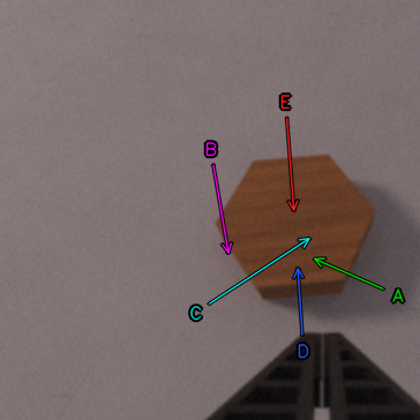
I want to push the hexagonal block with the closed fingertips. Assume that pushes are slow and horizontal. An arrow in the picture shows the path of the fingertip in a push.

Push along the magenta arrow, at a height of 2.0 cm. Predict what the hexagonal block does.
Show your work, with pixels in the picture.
The push goes from (213, 164) to (228, 252).
In the picture, it goes mostly down.
The center of mass is at (296, 225). Projected to the push's height, it's at (295, 219).
The push's line passes left of the center of mass.
Pushing down, left of the center of mass, turns it counterclockwise.
Answer: It slides, and turns counterclockwise by about 25° (seen from above).
